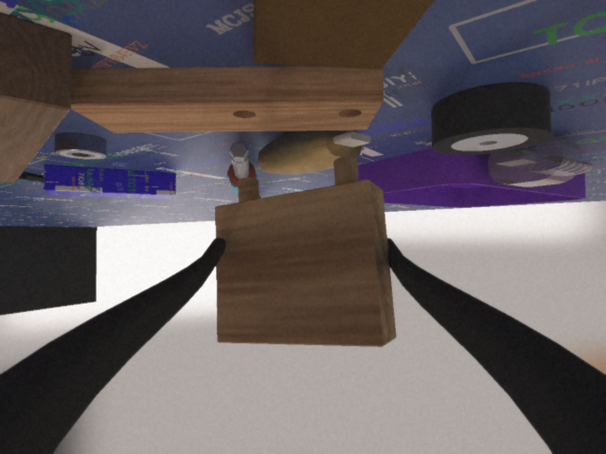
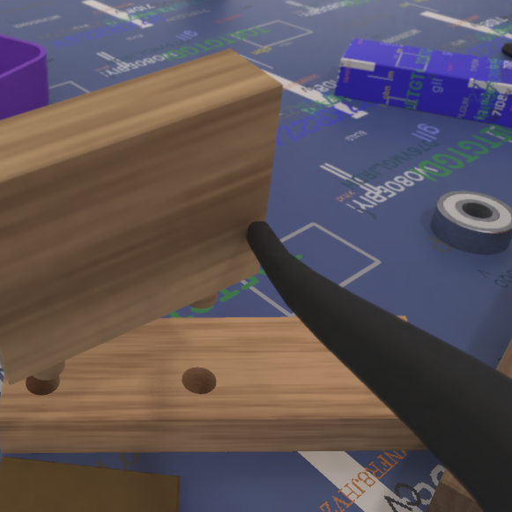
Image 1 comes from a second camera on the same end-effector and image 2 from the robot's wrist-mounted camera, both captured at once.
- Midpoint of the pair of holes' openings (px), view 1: [297, 113]
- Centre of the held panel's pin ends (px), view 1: [293, 170]
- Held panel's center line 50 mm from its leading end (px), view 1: [301, 322]
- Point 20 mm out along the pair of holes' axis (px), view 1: [297, 170]
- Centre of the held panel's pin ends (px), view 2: [127, 330]
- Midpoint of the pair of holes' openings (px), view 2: [120, 380]
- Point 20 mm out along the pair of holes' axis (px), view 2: [120, 318]
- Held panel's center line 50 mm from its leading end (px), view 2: [114, 139]
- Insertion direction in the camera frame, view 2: [0.01, 0.84, 0.55]
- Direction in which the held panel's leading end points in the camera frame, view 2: [0.05, 0.76, 0.64]
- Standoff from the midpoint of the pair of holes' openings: 20.8 mm
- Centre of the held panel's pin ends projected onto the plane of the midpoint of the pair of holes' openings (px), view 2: [127, 396]
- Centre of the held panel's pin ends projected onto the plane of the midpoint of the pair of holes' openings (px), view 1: [293, 109]

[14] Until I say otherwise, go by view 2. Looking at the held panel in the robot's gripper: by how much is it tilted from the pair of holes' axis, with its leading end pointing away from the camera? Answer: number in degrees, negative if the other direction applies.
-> 7

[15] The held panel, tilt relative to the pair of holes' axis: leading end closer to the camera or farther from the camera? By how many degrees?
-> Farther, 7 deg

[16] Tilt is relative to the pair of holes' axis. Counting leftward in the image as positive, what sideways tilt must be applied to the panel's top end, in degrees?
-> -2°

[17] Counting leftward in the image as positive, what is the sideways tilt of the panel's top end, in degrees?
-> 2°

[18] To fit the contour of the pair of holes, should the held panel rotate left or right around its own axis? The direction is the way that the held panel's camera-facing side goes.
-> Left

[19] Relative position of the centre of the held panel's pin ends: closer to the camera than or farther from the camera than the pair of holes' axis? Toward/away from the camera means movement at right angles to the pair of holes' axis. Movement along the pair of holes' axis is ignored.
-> Closer

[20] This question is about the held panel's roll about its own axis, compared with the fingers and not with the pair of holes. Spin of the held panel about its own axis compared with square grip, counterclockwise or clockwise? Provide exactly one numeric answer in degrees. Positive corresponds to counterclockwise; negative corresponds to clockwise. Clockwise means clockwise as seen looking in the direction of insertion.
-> 27

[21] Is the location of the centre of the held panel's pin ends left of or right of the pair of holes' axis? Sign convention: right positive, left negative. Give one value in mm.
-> 1.4

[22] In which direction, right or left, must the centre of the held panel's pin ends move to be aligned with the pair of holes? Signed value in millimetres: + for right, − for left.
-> -1.4
